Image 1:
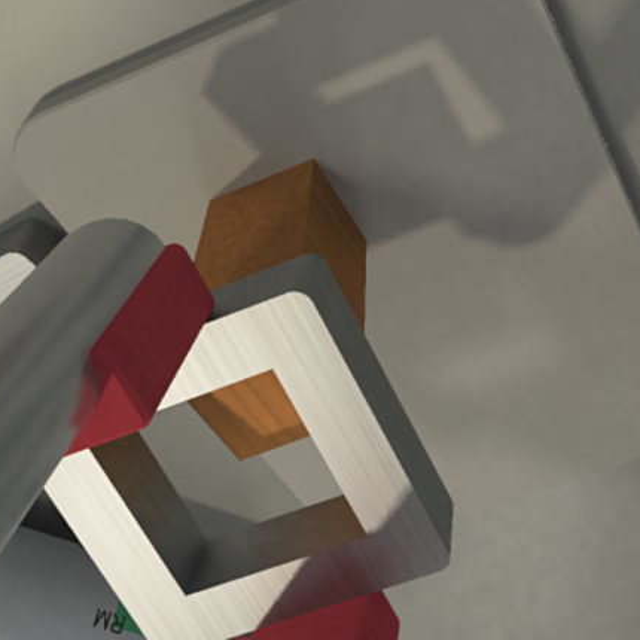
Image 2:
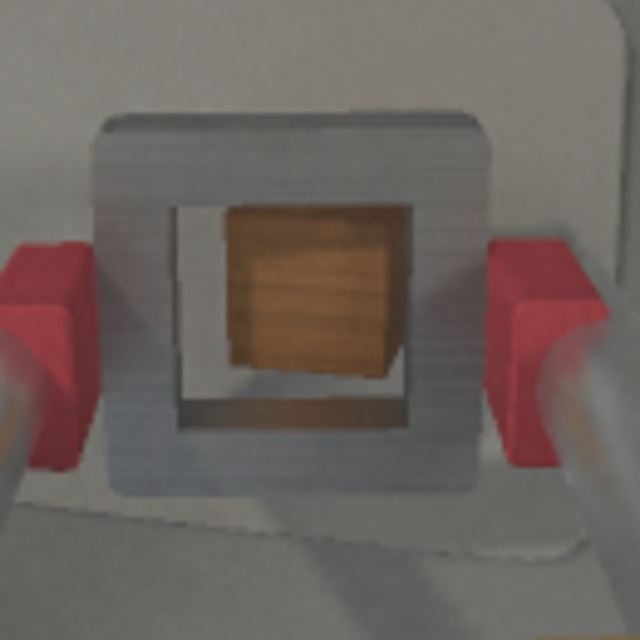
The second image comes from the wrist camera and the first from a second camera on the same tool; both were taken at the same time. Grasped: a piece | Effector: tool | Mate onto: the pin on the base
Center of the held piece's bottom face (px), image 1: (246,437)
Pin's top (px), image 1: (266,397)
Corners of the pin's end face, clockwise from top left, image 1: (164,376), (295,326), (362,417), (239,461)
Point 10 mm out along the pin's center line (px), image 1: (256,469)
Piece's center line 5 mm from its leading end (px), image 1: (235,466)
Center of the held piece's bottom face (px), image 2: (291,293)
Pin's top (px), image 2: (304,296)
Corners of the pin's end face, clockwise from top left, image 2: (224,212), (386,222), (384,379), (228,365)
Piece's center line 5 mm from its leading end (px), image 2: (291,309)
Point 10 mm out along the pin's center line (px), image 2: (280,329)
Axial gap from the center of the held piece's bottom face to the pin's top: 4.8 mm
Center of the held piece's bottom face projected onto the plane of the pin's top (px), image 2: (303,278)
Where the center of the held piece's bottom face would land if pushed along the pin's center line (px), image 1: (251,403)
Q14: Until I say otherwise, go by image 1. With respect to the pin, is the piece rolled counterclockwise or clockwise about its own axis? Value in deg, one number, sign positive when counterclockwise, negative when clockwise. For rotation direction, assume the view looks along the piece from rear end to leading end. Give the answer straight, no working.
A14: 0.0
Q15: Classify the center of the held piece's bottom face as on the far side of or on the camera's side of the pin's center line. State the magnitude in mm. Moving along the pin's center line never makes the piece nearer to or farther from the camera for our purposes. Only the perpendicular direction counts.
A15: Far side, 1.3 mm
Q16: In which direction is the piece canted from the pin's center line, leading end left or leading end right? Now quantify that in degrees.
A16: Right, 8.8 degrees
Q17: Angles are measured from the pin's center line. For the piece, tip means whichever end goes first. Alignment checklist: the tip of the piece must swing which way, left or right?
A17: left
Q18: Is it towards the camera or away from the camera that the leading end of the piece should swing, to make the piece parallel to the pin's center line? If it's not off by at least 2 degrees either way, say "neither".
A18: Towards
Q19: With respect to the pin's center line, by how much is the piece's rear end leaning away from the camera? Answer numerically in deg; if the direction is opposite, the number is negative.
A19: -11.7
